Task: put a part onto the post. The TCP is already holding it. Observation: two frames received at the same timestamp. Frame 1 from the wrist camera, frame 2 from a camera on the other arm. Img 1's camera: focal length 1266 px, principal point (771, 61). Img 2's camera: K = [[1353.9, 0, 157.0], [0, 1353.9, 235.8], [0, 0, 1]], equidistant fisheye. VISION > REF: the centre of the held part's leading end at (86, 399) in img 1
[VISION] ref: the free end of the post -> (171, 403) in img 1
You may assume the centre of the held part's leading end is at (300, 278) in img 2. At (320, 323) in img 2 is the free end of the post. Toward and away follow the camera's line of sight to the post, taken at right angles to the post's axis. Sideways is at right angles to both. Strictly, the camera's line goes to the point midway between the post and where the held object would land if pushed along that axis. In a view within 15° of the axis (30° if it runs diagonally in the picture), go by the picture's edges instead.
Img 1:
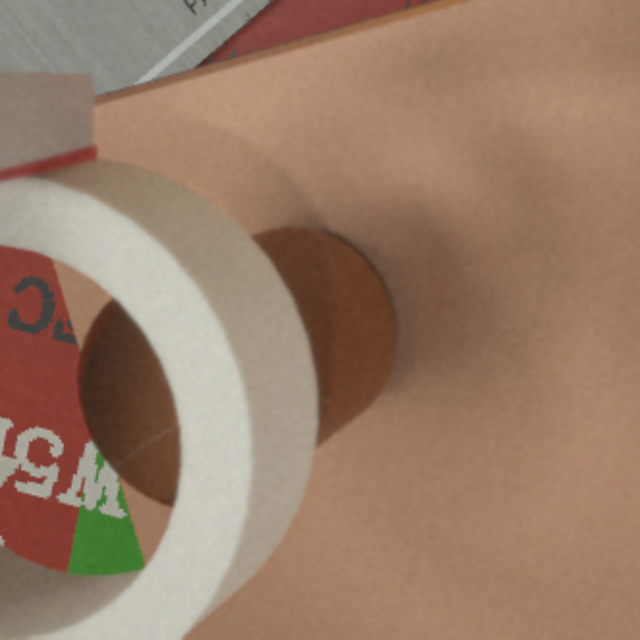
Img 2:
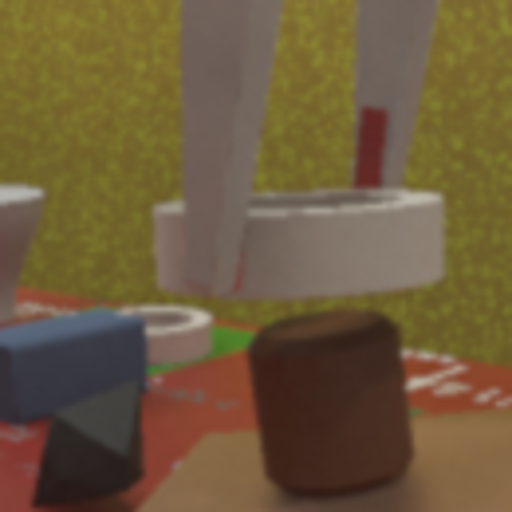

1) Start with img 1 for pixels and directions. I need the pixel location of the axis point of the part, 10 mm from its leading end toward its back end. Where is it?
(3, 438)
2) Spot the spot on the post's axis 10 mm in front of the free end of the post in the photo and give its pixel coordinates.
(91, 448)
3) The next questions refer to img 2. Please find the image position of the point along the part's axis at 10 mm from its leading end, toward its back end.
(298, 209)
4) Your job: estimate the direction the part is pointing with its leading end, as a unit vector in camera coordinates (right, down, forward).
[0.05, 0.99, 0.09]
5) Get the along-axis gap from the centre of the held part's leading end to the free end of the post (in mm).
6.2
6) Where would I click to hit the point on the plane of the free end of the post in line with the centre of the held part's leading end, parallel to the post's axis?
(306, 320)
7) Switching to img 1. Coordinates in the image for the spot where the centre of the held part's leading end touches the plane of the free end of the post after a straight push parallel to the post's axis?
(135, 373)
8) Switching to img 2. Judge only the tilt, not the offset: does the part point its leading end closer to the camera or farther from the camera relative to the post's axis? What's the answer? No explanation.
closer
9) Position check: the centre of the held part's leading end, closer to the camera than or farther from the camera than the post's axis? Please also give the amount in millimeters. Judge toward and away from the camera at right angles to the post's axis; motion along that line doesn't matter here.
3.8 mm farther
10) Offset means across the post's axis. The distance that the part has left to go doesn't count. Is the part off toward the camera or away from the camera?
away from the camera
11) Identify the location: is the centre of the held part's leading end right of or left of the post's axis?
left
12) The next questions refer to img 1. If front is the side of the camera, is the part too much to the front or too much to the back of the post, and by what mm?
Too much to the back, 1.7 mm.
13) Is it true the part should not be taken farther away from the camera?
Yes
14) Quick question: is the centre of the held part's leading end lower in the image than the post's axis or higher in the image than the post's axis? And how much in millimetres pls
3.8 mm higher
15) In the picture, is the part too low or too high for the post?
It's too high in the picture.
